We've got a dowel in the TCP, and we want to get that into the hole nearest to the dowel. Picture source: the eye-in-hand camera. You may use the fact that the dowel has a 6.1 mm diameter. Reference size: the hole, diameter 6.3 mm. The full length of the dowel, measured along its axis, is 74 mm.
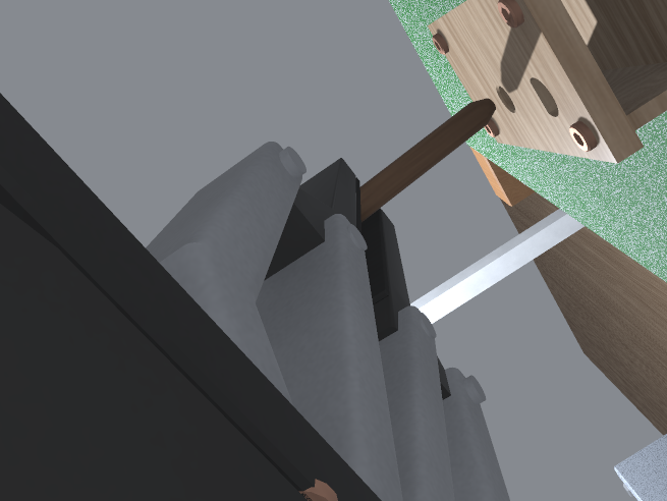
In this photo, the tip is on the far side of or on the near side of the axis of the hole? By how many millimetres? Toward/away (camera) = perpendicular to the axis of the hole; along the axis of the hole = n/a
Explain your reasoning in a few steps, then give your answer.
Tip at [490, 104], hole at [505, 99]
Gap along the axis ≈ 3.3 mm
Pushed straight in, it lands at [503, 95]
Its miss has a component of 0.1 px to the near side
Scale that way ≈ 1.25 px/mm
Offset = 0.1 / 1.25 = 0.1 mm
=> Near side, 0.1 mm
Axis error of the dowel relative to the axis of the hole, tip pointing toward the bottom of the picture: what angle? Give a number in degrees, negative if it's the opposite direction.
-5
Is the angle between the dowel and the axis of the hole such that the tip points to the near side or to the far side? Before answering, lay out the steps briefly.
If it were straight, the dowel would be seen about 76° from end-on
It's seen about 65° from end-on
Its rear end leans 76 - 65 = 11° to the near side, so its tip points to the far side
=> Far side
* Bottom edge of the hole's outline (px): [513, 111]
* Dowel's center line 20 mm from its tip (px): [420, 158]
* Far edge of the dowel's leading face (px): [488, 106]
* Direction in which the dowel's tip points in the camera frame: [0.78, -0.60, 0.16]
